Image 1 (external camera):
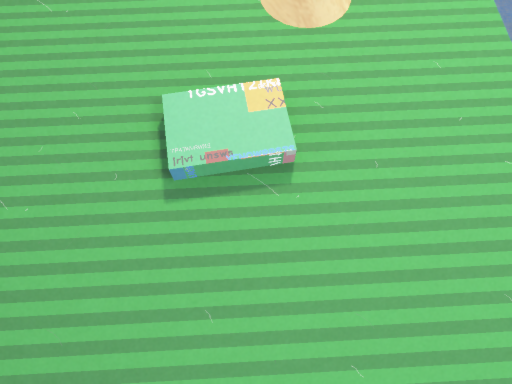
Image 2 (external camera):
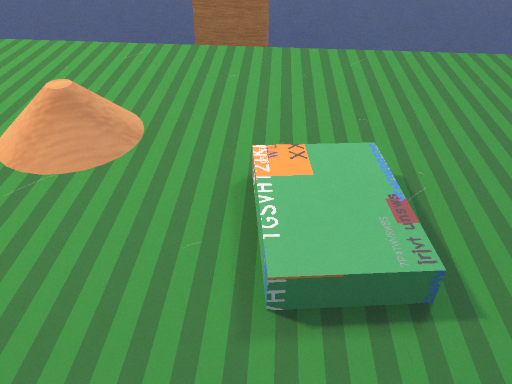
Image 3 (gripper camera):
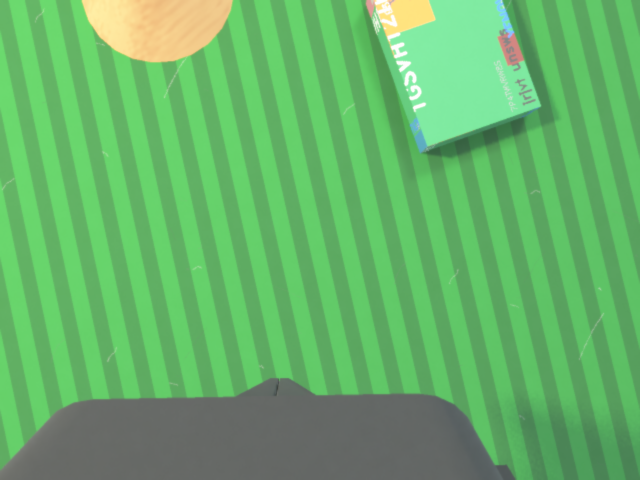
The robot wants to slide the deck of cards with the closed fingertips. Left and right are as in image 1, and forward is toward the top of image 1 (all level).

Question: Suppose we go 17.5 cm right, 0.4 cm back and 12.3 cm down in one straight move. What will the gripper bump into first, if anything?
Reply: The table
